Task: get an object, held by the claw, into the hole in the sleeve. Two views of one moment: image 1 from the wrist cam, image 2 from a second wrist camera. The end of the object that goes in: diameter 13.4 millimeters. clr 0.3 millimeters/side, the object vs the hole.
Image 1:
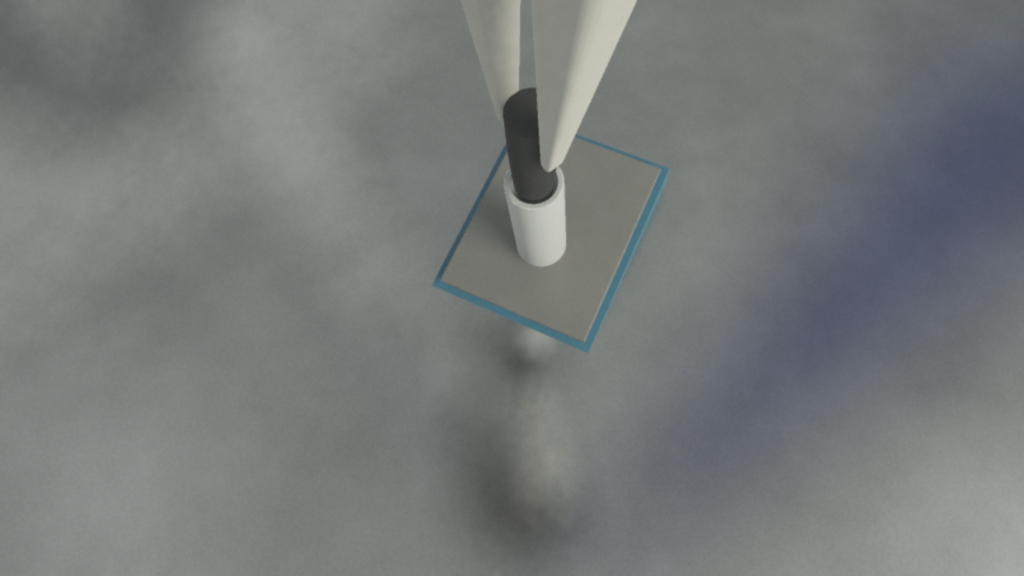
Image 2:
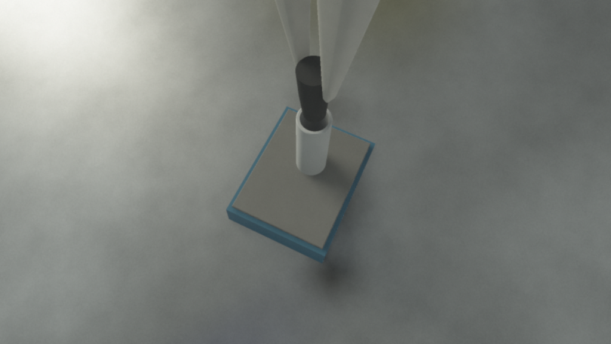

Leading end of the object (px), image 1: (533, 182)
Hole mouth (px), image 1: (533, 181)
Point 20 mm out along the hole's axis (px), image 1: (529, 146)
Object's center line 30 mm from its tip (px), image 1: (533, 119)
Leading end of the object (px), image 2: (314, 111)
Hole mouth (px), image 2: (314, 118)
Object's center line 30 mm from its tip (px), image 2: (313, 74)
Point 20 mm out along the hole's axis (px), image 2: (316, 94)
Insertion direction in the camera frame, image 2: [-0.04, 0.42, 0.91]
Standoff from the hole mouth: 3.2 mm
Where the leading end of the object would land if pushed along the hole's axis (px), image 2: (314, 115)
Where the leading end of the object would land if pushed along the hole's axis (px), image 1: (534, 187)
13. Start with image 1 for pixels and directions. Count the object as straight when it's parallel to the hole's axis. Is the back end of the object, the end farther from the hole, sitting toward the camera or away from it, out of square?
Away from it
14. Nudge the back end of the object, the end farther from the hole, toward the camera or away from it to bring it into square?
Toward the camera
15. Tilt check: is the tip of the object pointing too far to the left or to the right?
left
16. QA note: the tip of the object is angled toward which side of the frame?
Left
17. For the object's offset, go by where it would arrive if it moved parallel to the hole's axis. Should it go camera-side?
No.
